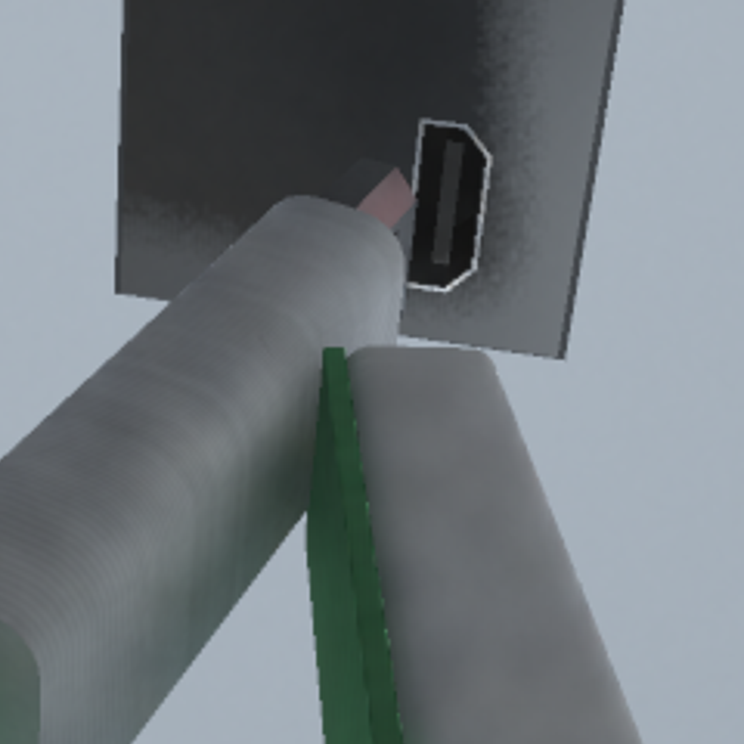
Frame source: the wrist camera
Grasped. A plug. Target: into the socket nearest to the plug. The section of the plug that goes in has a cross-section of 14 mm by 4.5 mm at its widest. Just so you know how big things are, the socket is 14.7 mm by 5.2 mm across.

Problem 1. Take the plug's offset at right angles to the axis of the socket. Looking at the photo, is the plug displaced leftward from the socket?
Yes
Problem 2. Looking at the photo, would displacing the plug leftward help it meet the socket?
No
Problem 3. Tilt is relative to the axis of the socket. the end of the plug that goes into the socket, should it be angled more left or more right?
left
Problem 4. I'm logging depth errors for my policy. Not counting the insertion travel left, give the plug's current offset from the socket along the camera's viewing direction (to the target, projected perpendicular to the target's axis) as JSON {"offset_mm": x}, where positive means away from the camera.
{"offset_mm": -2}
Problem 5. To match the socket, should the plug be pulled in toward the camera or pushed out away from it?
Pushed out
